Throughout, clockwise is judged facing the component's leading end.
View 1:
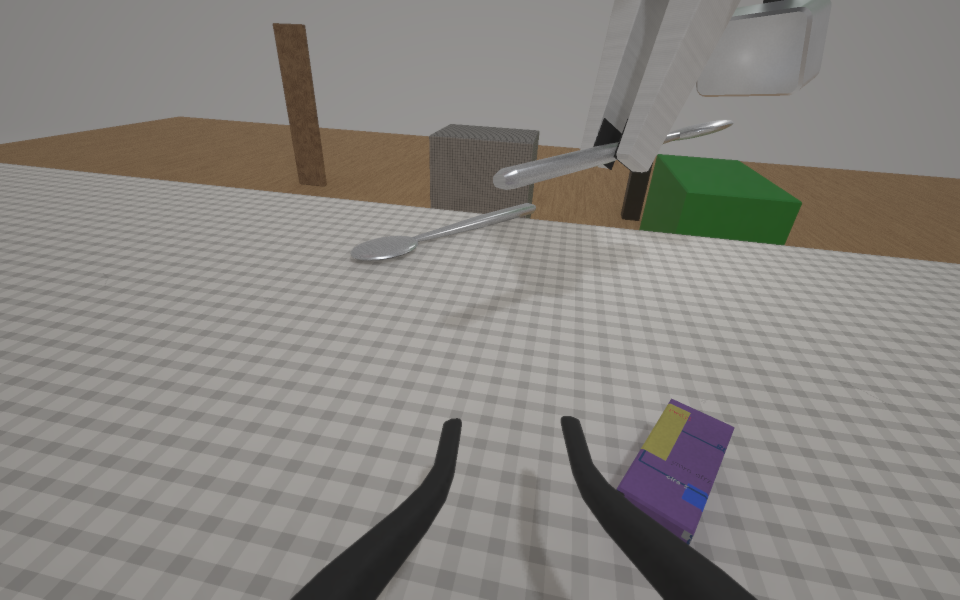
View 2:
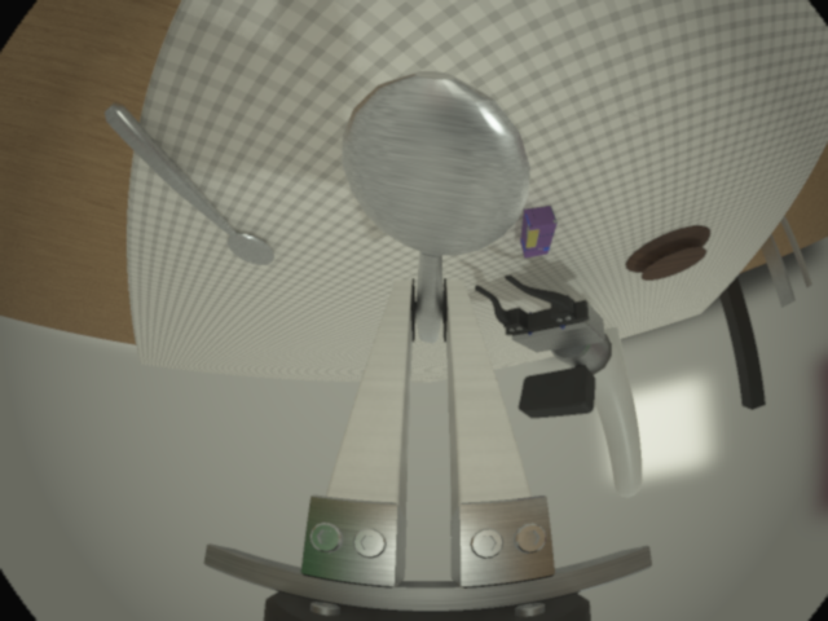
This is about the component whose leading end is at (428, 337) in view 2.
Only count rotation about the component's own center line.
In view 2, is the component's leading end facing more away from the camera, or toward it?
away
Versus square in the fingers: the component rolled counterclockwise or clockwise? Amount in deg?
counterclockwise, 12.6°
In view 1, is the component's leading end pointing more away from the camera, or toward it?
toward
